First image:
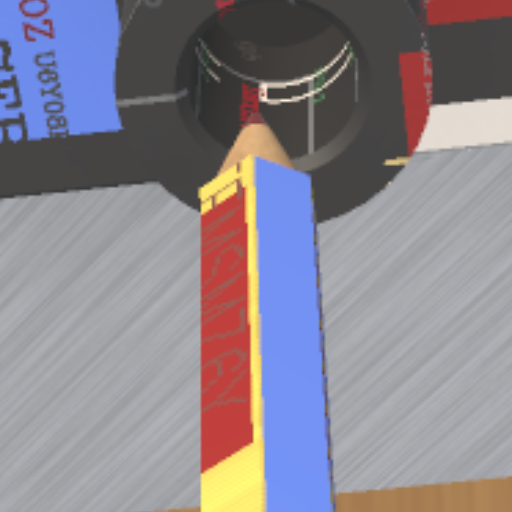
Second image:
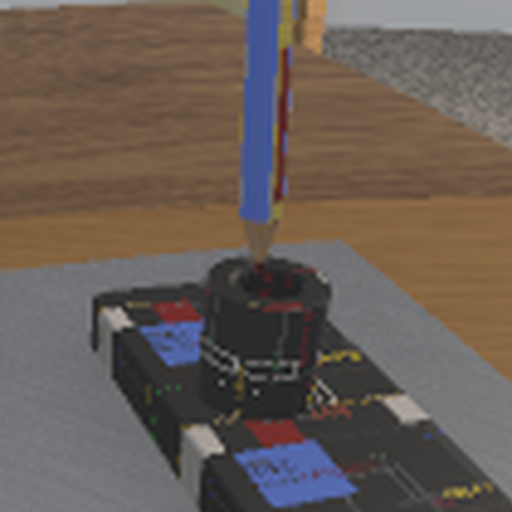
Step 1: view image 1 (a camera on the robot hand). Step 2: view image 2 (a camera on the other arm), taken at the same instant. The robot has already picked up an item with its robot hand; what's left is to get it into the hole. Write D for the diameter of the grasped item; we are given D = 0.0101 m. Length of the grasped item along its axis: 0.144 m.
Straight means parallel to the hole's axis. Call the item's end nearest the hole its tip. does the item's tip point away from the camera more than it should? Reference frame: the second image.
yes
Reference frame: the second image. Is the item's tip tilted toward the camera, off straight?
No.
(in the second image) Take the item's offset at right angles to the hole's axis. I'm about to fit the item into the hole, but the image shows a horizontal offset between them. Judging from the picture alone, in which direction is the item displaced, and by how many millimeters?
Left, 2.5 mm.
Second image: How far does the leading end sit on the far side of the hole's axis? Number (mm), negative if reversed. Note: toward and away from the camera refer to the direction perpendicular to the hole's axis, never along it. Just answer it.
+0.6
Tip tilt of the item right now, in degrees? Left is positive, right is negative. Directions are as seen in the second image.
-3.3°
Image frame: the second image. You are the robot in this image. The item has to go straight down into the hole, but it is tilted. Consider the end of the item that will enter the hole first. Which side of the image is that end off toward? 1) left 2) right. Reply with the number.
2
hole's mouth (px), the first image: [273, 88]
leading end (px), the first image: [255, 117]
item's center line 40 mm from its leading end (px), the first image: [265, 402]
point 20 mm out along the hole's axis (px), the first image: [271, 200]
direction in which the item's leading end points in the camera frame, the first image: [-0.03, -0.65, 0.76]
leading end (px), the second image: [258, 273]
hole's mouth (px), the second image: [269, 281]
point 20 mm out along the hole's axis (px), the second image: [279, 193]
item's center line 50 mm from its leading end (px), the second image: [268, 45]
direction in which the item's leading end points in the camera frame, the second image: [-0.02, 0.78, 0.62]
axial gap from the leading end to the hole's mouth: 1.2 mm
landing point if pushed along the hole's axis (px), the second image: [257, 279]
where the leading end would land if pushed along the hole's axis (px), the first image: [256, 111]
